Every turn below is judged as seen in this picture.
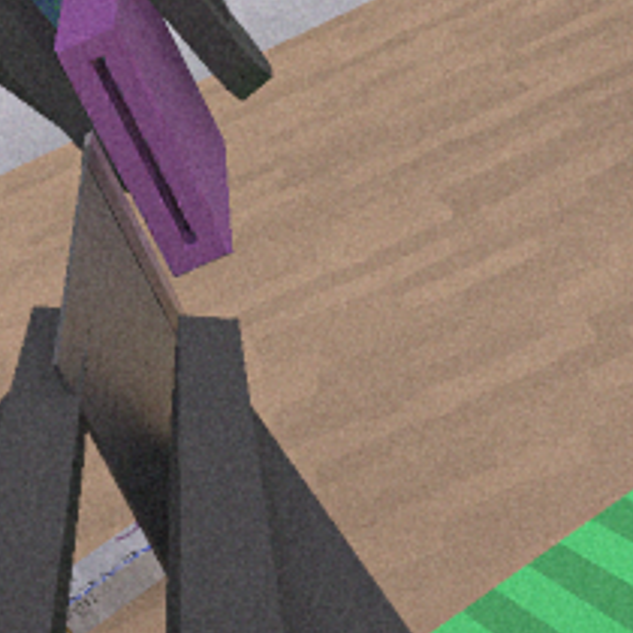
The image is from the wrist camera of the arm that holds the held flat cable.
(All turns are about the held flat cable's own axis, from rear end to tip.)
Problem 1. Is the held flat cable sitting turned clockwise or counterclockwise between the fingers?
counterclockwise
